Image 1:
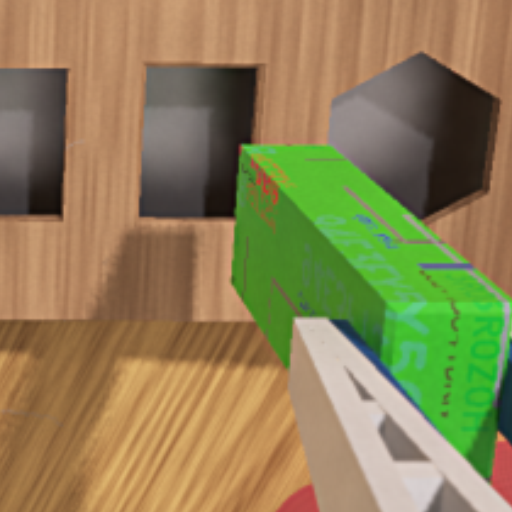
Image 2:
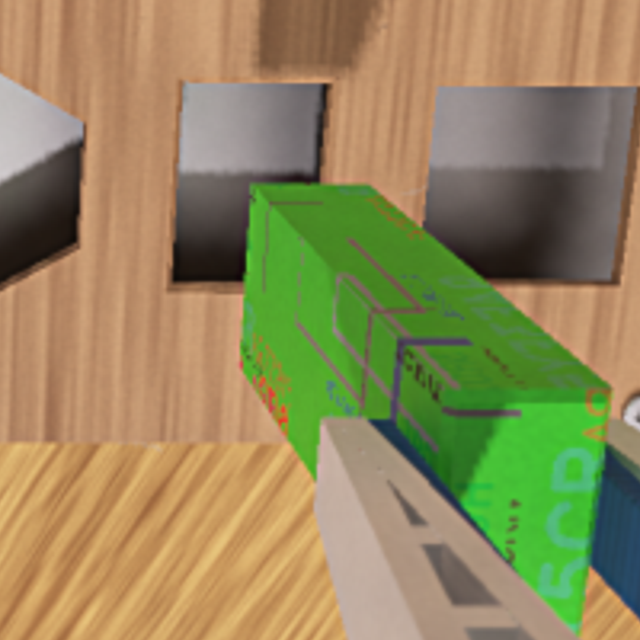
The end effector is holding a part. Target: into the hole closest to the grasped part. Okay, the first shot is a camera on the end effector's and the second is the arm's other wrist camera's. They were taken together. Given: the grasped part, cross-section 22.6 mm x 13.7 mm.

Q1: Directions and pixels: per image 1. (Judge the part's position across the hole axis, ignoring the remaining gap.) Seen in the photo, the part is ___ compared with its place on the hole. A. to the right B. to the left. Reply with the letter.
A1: A

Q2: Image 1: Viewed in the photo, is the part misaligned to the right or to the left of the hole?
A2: Right

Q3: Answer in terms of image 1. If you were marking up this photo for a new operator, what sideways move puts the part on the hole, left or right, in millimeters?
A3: Left, 3.8 mm
